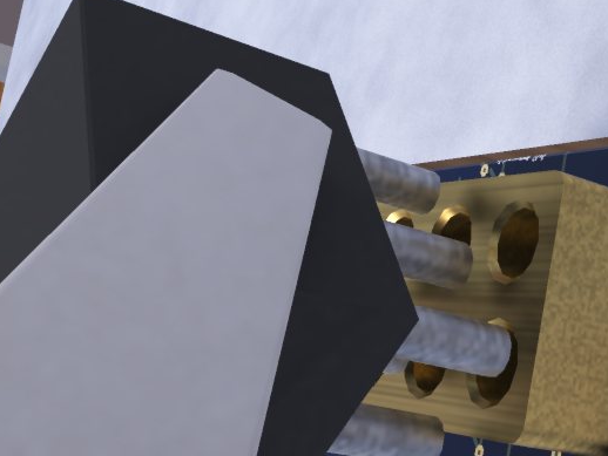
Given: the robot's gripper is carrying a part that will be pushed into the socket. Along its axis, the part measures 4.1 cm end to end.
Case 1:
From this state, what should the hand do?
Turn the part 42° anticlockwise, as seen from its rear end. Shift the part 0.0012 m toward the top of the picture and 0.0038 m away from the viewer. Then slide it straight in.
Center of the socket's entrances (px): [437, 299]
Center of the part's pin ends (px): [429, 309]
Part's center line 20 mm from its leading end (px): [251, 266]
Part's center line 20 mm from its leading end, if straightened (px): [249, 268]
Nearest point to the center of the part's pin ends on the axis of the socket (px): [413, 293]
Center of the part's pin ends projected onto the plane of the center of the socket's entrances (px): [453, 315]
